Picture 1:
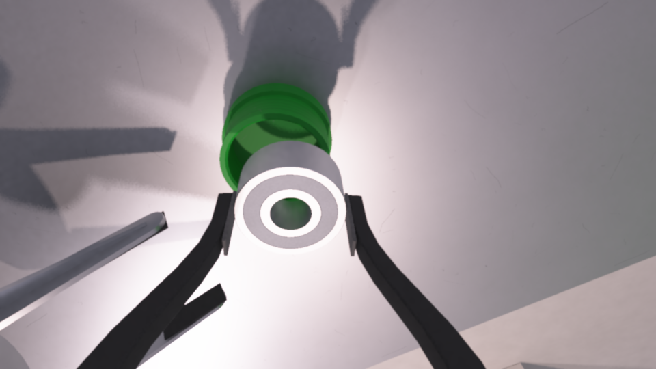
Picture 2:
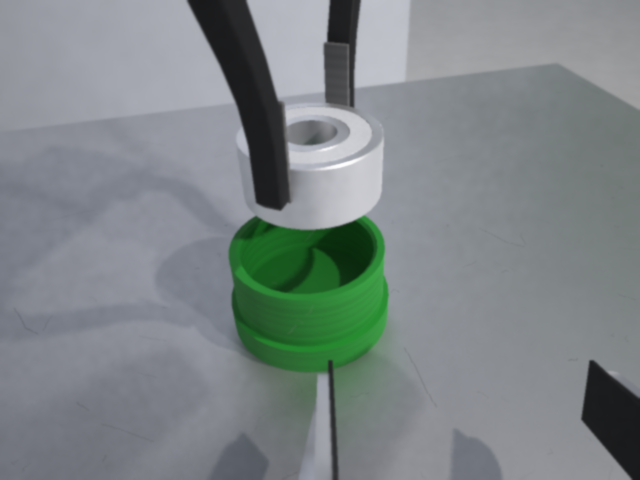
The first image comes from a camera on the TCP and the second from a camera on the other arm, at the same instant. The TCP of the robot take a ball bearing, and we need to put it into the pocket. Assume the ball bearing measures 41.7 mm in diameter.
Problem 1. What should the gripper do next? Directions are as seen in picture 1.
Shift the ball bearing 7 mm left. Then guide it straight in.
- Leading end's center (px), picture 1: x=291, y=185
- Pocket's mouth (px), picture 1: x=275, y=164
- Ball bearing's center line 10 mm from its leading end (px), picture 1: x=291, y=200
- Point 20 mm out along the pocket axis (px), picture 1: x=273, y=190
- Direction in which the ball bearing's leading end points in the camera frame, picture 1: [-0.06, -0.57, 0.82]
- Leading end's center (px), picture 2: x=312, y=188
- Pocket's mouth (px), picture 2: x=306, y=244
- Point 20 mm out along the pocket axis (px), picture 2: x=302, y=191
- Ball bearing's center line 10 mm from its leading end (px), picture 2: x=310, y=159
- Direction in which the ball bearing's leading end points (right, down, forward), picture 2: [0.04, 0.79, 0.62]
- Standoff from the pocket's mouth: 17 mm
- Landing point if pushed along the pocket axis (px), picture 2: x=315, y=232
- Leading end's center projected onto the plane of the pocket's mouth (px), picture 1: x=291, y=164
